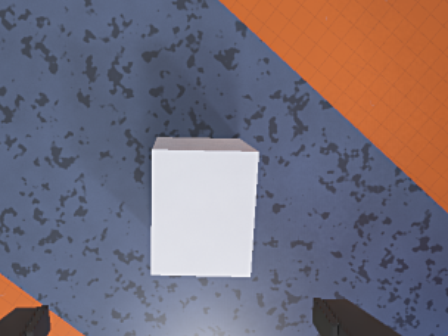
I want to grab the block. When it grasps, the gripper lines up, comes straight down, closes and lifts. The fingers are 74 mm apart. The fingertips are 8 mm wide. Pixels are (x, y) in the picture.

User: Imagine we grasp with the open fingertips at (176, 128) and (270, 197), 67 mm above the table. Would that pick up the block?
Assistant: No.
